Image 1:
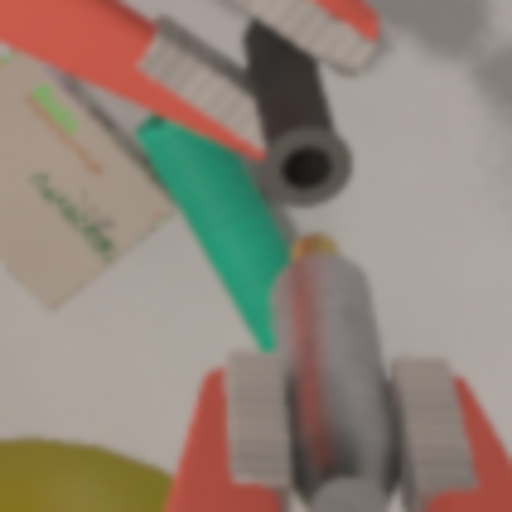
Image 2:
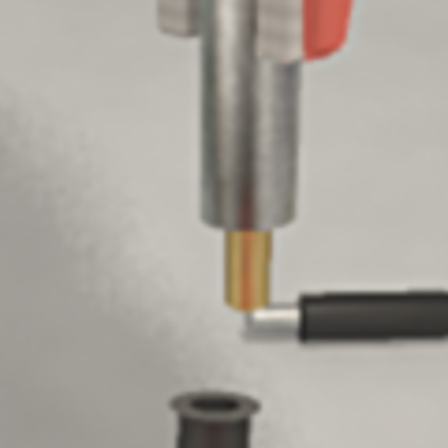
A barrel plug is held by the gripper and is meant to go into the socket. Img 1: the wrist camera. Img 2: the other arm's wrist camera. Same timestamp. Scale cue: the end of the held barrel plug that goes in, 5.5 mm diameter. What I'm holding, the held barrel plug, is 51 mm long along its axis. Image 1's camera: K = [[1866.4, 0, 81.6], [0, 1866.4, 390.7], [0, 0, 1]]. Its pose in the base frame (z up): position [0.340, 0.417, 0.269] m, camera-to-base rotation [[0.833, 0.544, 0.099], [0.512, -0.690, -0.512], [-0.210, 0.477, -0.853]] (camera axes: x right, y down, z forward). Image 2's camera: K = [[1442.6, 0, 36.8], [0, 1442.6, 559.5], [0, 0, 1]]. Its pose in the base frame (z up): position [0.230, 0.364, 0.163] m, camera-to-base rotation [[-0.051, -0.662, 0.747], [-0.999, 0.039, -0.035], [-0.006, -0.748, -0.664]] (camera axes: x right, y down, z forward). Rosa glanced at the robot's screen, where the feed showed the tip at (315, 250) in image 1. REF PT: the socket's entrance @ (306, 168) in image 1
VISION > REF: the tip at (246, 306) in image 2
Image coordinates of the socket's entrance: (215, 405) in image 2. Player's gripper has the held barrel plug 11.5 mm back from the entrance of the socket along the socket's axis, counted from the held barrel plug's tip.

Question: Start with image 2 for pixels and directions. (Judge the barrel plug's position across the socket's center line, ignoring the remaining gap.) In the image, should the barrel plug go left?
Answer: Yes
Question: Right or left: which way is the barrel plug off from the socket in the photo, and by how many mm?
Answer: Right, 3 mm
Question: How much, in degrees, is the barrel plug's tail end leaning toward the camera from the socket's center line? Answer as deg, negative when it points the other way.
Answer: 8
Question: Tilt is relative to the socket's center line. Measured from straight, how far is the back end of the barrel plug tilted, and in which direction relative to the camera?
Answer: 8°, toward the camera
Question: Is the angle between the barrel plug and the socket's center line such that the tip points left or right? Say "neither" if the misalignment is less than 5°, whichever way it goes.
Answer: neither
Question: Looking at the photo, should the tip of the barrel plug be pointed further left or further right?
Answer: It should be pointed further left.
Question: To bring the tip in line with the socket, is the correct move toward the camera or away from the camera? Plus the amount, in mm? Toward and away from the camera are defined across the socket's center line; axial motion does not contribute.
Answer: toward, 2 mm
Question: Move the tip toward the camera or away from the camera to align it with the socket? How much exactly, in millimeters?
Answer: toward, 2 mm
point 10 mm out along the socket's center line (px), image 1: (317, 214)
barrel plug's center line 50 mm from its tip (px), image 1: (348, 501)
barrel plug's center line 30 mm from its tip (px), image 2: (250, 42)
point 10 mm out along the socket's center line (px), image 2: (219, 323)
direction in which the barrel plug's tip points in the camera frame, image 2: [0.06, 0.84, 0.53]
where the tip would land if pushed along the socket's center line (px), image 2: (241, 399)
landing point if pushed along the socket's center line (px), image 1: (302, 196)
